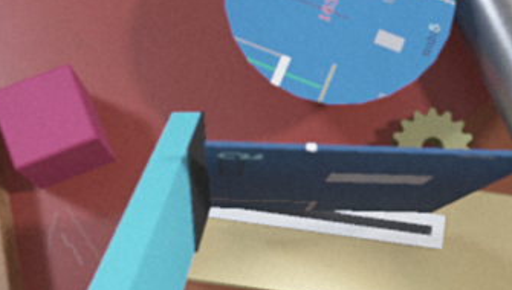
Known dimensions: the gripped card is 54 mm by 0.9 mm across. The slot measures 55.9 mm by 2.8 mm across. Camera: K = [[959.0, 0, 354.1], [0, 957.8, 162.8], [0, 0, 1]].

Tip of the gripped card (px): [322, 209]
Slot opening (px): [324, 215]
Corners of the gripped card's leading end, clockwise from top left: [215, 204], [425, 209], [425, 213], [215, 208]
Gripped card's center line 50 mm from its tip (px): [349, 181]
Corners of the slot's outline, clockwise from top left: [217, 195], [432, 225], [431, 236], [215, 206]
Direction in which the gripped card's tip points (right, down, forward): [-0.14, 0.16, 0.98]
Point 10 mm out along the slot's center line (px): [325, 208]
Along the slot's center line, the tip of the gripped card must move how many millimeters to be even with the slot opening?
Hard to tell from nearly end-on: probably 0 to 25 mm. A look from the side would settle it.
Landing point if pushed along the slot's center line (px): [320, 218]
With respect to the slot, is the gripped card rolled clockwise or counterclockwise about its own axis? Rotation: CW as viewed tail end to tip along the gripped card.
Counterclockwise
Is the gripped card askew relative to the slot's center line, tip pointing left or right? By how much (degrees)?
Left, 5°
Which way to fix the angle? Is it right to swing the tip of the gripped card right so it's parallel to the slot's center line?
Yes
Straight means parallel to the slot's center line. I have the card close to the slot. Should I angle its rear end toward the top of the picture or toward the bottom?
Top
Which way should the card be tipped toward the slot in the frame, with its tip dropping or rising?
dropping
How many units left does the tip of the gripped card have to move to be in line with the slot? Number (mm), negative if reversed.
-1.0
